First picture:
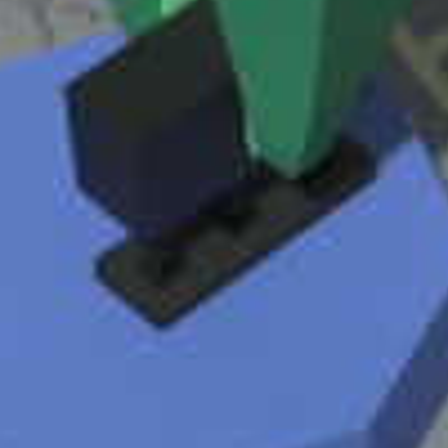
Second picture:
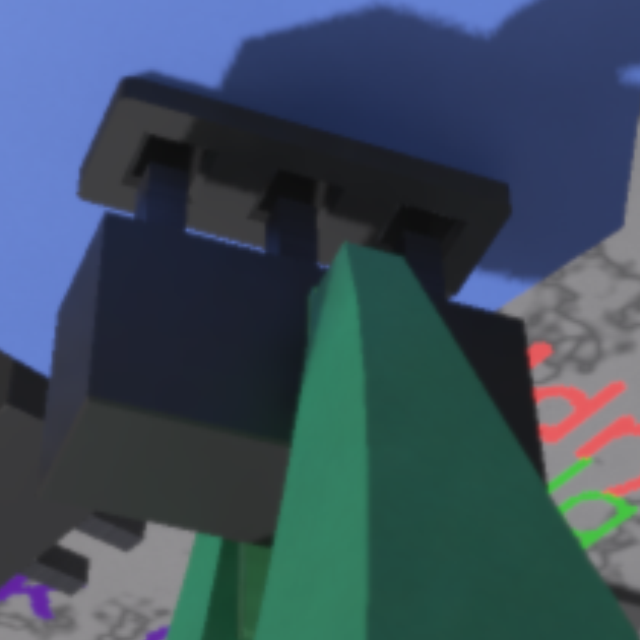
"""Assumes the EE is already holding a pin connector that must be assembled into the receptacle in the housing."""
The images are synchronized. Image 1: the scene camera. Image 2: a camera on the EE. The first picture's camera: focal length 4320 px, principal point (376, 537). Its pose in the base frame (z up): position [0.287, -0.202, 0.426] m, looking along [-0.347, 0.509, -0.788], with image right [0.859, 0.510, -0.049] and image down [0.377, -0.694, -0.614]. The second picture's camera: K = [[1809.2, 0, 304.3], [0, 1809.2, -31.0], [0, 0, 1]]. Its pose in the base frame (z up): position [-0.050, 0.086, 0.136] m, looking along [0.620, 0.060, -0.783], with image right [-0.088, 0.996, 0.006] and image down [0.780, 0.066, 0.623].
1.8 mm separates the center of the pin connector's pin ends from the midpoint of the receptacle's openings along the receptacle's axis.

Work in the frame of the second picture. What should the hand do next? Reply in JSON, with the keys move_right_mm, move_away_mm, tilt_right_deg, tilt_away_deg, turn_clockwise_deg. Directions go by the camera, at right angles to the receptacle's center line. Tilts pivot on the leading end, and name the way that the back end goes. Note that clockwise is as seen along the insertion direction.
{"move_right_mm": 0.4, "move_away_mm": 0.4, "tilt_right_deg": -1, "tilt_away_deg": 0, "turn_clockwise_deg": 0}
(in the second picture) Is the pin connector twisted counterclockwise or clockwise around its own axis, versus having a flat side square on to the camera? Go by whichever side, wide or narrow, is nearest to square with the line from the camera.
clockwise
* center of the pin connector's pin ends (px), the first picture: (231, 202)
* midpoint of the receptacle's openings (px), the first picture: (236, 210)
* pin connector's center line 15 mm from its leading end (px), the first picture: (222, 119)
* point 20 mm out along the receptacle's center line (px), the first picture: (224, 100)
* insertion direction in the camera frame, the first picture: [0.05, 0.61, 0.79]
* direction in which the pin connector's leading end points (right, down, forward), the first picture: [0.04, 0.62, 0.78]
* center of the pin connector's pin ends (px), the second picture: (290, 215)
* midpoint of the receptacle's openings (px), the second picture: (295, 203)
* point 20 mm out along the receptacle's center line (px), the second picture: (296, 381)
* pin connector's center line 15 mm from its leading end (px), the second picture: (292, 348)
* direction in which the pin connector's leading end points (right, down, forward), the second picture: [-0.02, -0.63, 0.78]
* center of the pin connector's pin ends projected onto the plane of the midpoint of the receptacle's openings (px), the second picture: (290, 200)
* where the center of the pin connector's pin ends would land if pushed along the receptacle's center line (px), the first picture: (232, 212)
